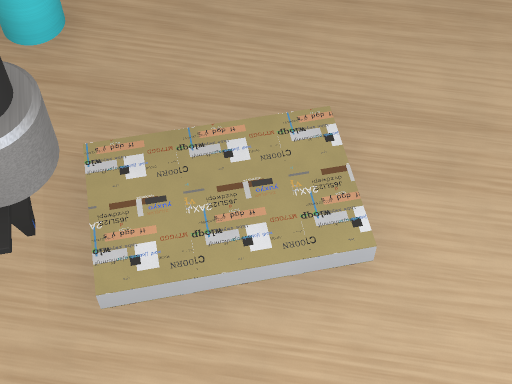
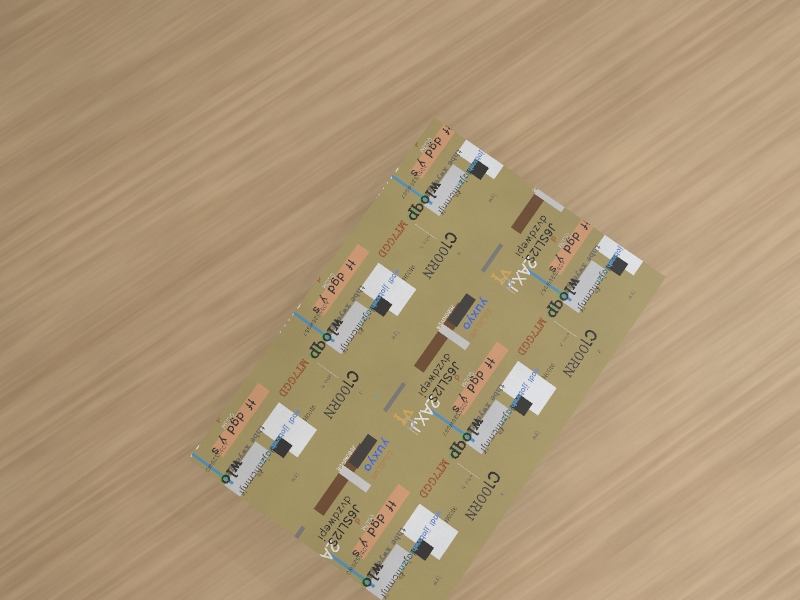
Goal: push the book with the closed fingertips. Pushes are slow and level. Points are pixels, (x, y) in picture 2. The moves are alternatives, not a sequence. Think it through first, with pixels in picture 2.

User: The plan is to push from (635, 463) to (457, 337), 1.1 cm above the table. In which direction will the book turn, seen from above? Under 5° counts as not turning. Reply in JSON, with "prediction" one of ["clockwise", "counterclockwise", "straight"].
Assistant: Center of mass: (428, 365)
Looking along the push, its line passes 1.9 cm right of the center of mass.
Pushing on the right turns it counterclockwise.
Answer: {"prediction": "counterclockwise"}

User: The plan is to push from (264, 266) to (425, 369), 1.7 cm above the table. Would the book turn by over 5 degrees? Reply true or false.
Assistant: Center of mass: (428, 365)
Looking along the push, its line passes 0.2 cm right of the center of mass.
That leaves almost no lever to turn it.
Answer: false
